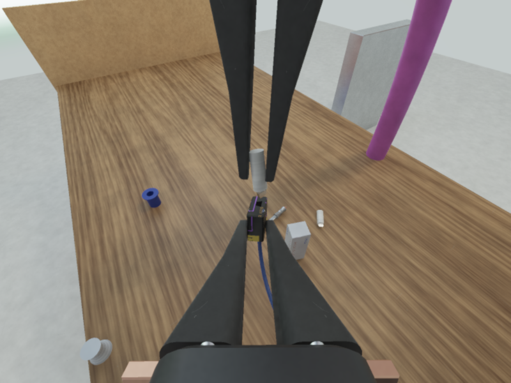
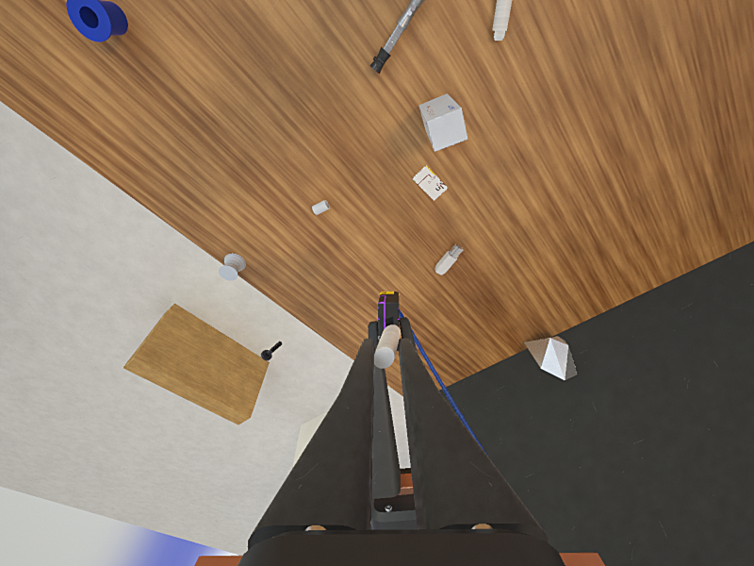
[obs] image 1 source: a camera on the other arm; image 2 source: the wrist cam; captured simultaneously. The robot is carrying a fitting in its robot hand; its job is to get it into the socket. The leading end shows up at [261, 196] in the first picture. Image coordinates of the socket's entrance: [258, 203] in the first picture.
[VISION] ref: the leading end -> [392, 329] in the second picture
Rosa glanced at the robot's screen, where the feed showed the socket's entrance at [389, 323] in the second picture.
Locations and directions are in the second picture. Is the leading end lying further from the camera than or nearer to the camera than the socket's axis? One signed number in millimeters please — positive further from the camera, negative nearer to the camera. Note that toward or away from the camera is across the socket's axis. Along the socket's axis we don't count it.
0.9
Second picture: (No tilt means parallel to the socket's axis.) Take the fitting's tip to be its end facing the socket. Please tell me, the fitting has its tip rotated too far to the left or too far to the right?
Too far to the right.
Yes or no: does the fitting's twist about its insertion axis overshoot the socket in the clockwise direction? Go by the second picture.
Yes
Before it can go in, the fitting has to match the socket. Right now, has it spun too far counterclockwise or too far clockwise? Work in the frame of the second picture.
clockwise
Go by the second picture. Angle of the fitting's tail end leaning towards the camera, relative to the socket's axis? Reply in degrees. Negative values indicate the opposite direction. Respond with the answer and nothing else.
0
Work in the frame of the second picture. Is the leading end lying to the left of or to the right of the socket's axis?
Right
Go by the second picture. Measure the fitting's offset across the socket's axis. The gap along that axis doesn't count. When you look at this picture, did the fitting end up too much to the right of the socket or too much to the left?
right
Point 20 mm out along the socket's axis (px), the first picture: [258, 182]
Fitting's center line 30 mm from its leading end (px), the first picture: [257, 162]
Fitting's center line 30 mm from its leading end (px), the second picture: [386, 350]
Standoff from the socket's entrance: 7.5 mm
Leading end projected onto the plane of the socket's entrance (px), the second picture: [393, 325]
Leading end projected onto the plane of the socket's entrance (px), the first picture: [261, 204]
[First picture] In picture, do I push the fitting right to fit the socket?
No
